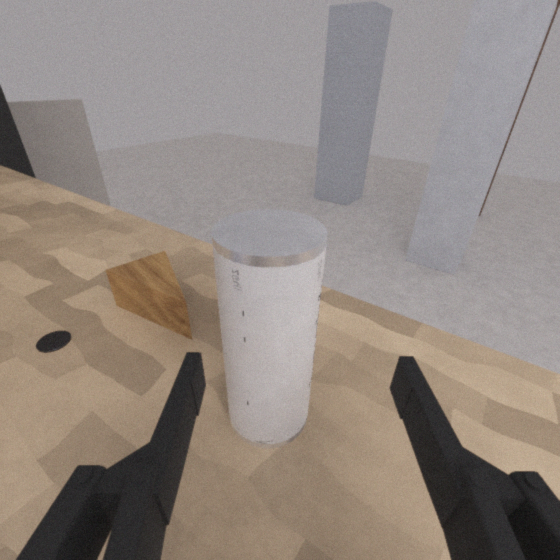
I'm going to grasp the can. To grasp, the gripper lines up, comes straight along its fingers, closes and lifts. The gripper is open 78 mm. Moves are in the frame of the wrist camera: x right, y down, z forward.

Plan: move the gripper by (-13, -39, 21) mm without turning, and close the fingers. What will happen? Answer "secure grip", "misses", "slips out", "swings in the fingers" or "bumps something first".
secure grip
